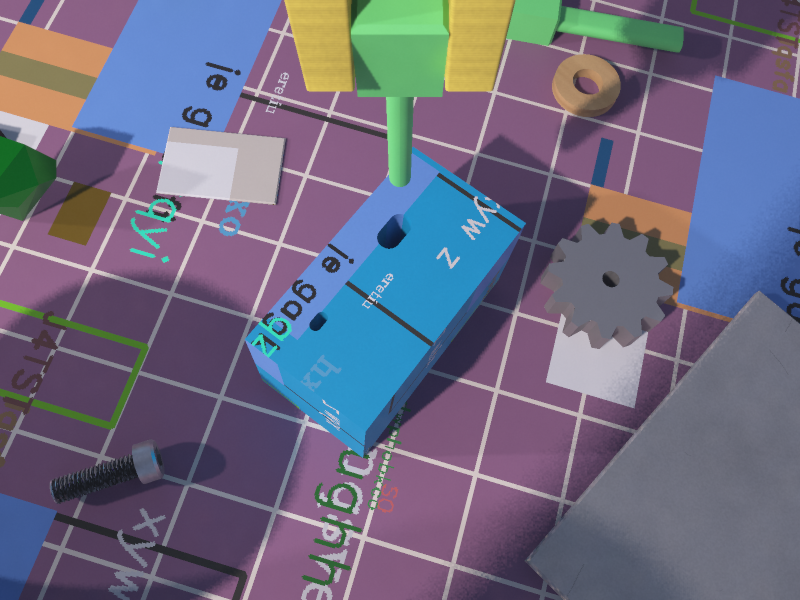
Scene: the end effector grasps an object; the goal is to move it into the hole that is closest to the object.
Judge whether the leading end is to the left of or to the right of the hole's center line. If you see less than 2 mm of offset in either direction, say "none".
none

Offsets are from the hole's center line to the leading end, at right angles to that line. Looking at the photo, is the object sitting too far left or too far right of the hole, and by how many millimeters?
Too far left, 0.7 mm

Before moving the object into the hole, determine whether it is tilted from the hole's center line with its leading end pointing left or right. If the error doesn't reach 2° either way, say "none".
right

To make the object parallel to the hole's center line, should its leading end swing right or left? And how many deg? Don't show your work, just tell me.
2.6° left

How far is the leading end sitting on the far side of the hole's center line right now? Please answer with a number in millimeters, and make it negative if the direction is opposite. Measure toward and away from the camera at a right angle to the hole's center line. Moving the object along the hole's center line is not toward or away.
0.4

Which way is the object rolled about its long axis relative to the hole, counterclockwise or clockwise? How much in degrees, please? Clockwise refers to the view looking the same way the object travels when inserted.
36.9° counterclockwise

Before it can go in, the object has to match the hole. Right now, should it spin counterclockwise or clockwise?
clockwise

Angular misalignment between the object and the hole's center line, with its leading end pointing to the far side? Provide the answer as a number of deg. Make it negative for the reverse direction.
8.0

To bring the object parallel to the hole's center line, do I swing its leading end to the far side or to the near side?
near side

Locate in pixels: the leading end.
(399, 166)

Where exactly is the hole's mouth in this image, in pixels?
(394, 231)

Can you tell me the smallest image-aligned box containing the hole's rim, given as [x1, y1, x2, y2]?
[377, 213, 412, 248]

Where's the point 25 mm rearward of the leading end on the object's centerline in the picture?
(399, 120)

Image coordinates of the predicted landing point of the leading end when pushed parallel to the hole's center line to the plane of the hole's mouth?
(392, 229)

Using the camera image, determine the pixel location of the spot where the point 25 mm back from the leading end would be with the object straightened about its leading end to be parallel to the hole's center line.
(407, 106)
